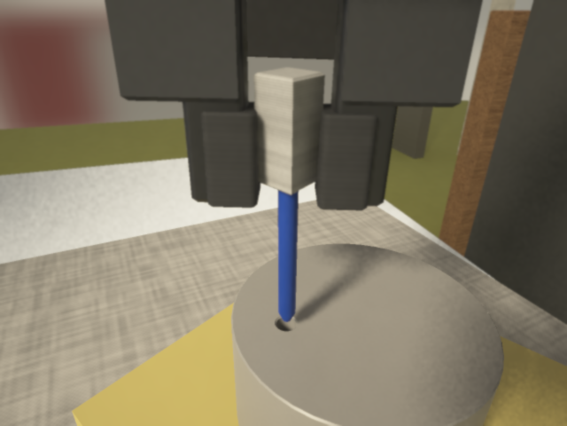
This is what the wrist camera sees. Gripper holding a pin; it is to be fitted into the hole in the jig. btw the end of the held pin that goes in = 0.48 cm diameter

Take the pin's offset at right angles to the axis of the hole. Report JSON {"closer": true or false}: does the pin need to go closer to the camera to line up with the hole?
{"closer": false}
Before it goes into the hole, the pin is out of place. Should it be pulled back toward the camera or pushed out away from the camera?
Pushed out
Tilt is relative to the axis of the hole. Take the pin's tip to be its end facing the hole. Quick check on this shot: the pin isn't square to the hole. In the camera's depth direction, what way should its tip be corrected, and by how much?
Toward the camera, 3°
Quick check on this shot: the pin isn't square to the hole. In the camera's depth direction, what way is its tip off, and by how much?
Away from the camera, 3°
